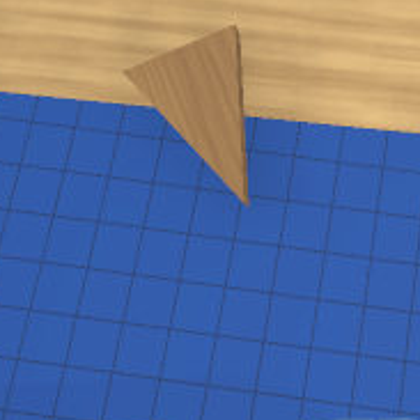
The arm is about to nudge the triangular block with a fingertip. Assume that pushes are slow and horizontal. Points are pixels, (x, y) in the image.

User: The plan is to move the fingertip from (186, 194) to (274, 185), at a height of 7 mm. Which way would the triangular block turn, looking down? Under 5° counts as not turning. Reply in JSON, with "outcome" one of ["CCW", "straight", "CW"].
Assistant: {"outcome": "CCW"}
